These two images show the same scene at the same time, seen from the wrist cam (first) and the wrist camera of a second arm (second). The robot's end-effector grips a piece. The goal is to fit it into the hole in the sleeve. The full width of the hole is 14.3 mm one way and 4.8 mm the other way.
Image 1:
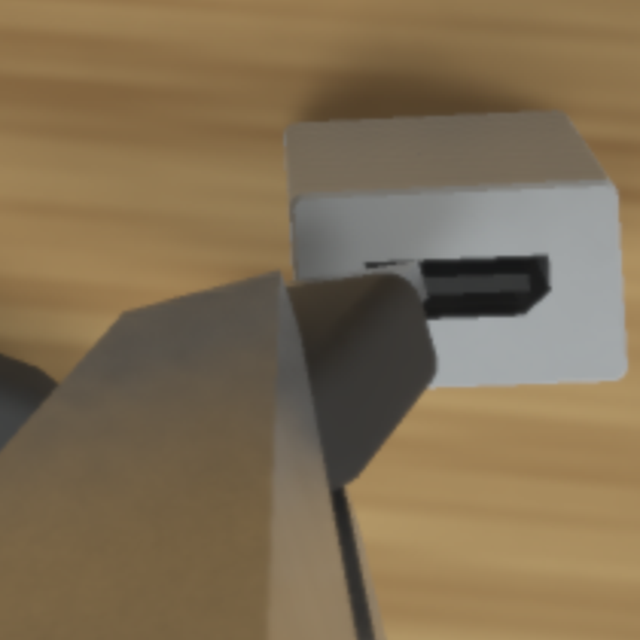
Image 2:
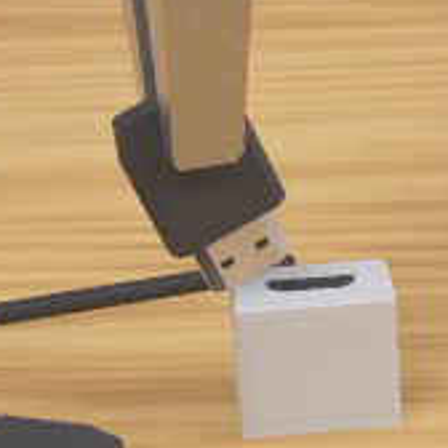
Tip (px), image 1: (342, 301)
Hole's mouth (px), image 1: (458, 288)
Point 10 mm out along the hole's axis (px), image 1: (473, 334)
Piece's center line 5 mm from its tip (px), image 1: (320, 323)
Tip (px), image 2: (252, 271)
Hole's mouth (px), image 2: (311, 283)
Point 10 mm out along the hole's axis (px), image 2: (308, 225)
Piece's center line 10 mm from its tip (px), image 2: (224, 218)
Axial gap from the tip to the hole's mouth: 2.8 mm
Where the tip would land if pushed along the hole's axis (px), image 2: (253, 287)
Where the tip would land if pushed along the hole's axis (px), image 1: (340, 289)

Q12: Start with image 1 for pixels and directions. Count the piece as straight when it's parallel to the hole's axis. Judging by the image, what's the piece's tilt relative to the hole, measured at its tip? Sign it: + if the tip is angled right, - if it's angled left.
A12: 21°

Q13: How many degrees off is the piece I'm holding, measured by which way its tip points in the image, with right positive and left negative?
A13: 21°

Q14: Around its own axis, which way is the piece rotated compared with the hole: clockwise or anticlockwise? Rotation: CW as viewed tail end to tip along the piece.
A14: Anticlockwise

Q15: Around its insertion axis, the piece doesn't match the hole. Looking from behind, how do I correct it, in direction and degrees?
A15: Clockwise by 13°

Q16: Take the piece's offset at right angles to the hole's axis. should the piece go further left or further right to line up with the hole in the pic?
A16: further right

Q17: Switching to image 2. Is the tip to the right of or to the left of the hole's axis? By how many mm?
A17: Left, 9.1 mm

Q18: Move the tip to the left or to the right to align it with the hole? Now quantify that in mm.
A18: Right, 9.1 mm

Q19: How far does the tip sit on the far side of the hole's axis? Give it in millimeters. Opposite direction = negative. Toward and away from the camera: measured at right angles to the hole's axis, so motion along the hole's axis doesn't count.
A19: -0.2
